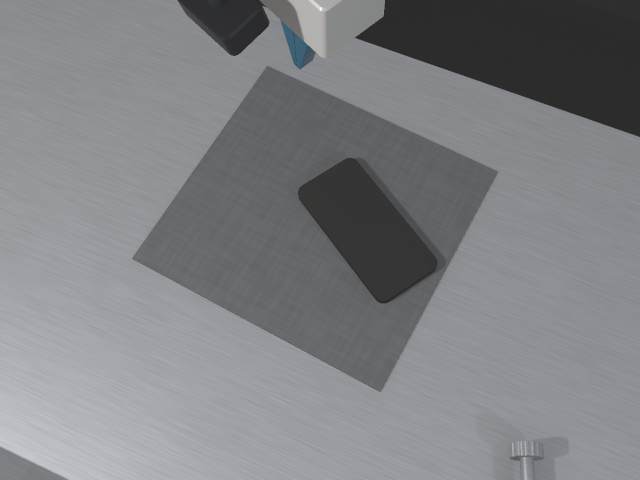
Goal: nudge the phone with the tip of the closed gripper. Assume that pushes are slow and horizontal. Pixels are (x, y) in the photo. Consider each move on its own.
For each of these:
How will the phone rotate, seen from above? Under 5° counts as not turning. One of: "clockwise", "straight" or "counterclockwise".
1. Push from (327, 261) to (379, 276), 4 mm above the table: counterclockwise
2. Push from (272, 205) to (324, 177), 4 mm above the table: clockwise
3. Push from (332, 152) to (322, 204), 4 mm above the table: counterclockwise
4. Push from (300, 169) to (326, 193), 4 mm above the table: straight
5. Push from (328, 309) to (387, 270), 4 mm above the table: counterclockwise
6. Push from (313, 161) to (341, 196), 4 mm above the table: straight
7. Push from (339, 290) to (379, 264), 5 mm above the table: counterclockwise
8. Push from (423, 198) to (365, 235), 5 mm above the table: clockwise
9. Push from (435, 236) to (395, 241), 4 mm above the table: clockwise
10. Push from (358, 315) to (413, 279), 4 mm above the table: counterclockwise
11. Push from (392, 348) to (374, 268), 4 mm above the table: straight
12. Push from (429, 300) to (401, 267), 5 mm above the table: straight
